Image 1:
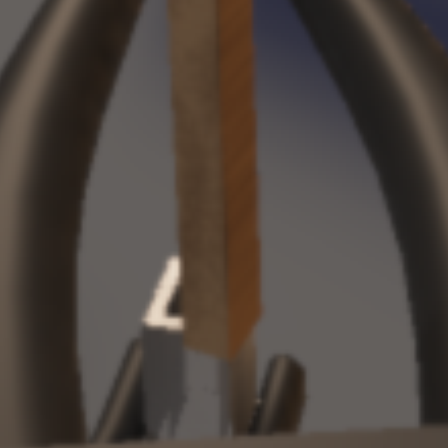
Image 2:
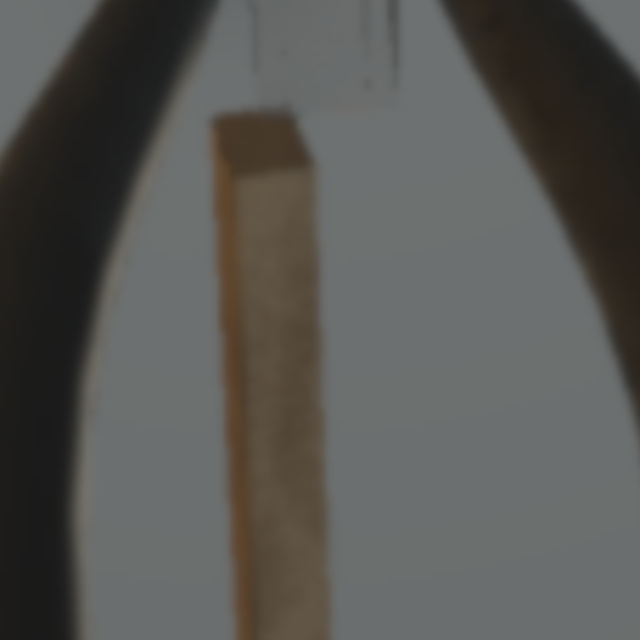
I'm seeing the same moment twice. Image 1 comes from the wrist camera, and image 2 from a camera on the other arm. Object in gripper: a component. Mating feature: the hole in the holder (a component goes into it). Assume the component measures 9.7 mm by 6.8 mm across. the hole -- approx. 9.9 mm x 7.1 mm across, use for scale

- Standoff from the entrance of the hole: 2 mm
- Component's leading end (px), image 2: (261, 139)
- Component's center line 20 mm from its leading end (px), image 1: (217, 191)
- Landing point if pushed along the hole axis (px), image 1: (223, 341)

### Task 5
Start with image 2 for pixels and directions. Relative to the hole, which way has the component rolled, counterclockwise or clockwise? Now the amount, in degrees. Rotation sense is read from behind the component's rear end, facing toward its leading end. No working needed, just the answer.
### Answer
12° clockwise

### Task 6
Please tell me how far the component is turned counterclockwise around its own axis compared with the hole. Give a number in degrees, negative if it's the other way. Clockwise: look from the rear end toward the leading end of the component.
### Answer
-12
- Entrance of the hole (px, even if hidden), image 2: (324, 68)

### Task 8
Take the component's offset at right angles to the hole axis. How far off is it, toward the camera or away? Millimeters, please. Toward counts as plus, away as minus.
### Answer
+8 mm

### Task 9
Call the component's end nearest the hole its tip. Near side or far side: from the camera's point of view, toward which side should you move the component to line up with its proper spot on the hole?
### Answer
Far side
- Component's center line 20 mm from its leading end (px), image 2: (270, 350)
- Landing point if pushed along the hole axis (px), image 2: (261, 123)
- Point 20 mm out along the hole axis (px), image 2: (331, 273)
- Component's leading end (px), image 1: (223, 331)
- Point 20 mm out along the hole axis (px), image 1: (192, 160)
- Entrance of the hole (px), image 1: (197, 295)

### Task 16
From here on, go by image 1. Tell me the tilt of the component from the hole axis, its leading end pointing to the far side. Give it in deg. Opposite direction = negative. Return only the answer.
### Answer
0

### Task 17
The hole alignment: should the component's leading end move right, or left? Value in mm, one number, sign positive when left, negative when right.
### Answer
3

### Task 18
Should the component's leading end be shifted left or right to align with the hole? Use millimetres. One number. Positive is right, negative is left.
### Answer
-3
